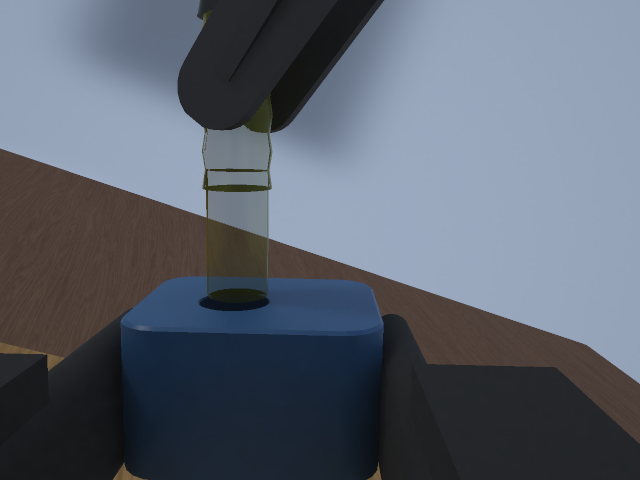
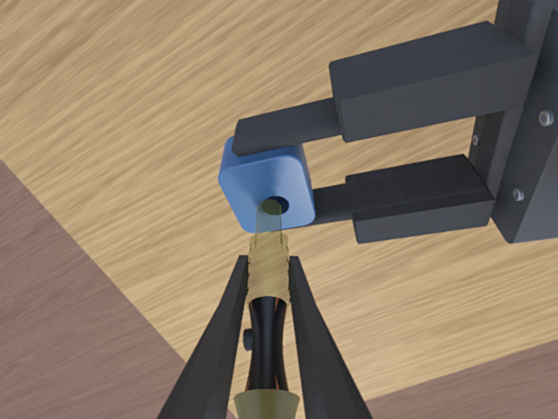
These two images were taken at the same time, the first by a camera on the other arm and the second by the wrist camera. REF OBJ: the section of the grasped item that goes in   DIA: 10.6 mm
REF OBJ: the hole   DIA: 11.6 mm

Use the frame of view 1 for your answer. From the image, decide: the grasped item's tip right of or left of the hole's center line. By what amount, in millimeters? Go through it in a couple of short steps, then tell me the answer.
Tip at [237, 295], hole at [234, 301]
Gap along the axis ≈ 0.3 mm
Pushed straight in, it lands at [237, 296]
Its miss has a component of 3.5 px right
Scale that way ≈ 5.85 px/mm
Offset = 3.5 / 5.85 = 0.6 mm
Answer: 0.6 mm right

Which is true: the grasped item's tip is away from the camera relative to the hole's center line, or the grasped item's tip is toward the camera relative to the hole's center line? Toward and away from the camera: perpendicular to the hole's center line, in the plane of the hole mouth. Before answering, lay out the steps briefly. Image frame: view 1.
View 1: tip at [237, 295], hole at [234, 301]
View 2: tip at [268, 207], hole at [275, 206]
Let g be the gap along the axis, d the offset away from view 1's camera, and s the offset to the right in view 1
s ≈ 0.6 mm
In view 1 it looks 1.1 mm out along the axis: 0.97 g + 0.26 d = 1.1
In view 2 it looks -3.0 mm across the axis (right is positive): -0.92 d - 0.39 s = -3.0
Solving: g = 0.3 mm, d = 3.0 mm
Answer: away
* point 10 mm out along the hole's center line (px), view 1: [234, 243]
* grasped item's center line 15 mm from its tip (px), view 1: [237, 209]
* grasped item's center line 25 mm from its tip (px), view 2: [268, 253]
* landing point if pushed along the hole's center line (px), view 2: [268, 207]
